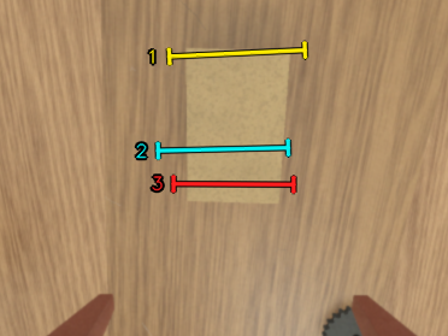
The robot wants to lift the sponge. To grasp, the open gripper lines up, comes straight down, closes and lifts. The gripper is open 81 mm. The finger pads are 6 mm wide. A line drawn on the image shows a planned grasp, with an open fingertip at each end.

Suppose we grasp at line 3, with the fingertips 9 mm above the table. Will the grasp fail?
No
